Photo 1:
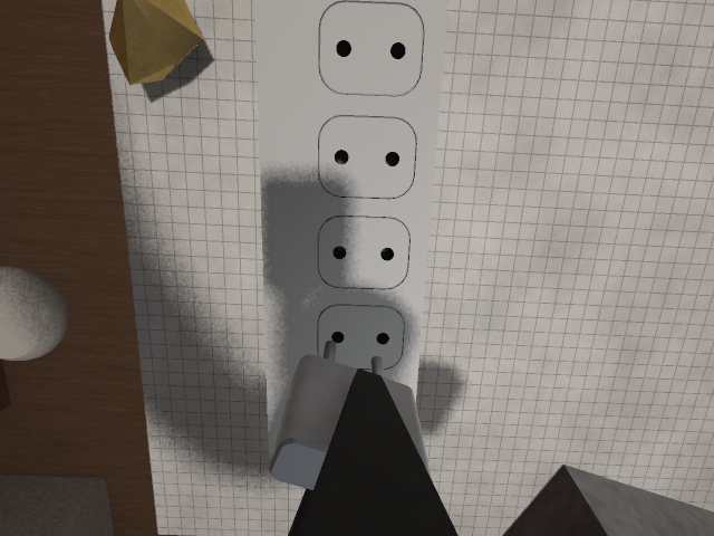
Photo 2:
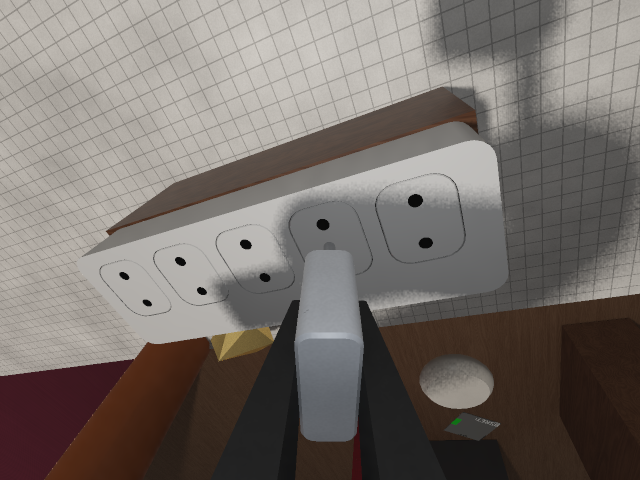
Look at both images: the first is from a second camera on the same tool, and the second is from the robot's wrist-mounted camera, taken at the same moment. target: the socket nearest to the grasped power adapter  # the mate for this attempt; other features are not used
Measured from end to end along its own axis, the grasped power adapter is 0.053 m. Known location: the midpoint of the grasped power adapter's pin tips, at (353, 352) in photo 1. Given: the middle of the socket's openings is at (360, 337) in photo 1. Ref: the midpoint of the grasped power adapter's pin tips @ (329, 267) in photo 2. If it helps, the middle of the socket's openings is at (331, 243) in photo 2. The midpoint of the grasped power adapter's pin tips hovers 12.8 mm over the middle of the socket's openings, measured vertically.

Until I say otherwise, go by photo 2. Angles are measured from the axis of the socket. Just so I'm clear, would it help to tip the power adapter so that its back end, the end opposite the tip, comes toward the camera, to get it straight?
No
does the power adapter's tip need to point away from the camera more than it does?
no
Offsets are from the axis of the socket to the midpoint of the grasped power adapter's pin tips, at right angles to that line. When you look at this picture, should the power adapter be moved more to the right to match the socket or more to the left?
left
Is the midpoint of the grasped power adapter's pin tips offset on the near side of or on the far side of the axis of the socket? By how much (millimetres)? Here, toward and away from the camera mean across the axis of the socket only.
far side, 2.2 mm
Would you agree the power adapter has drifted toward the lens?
No
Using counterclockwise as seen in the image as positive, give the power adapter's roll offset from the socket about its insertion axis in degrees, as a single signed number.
-20
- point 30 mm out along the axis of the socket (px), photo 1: (361, 376)
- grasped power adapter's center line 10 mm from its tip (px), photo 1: (353, 368)
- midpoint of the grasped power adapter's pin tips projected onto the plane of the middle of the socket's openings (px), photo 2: (333, 248)
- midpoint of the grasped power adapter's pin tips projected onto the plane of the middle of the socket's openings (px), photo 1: (354, 337)
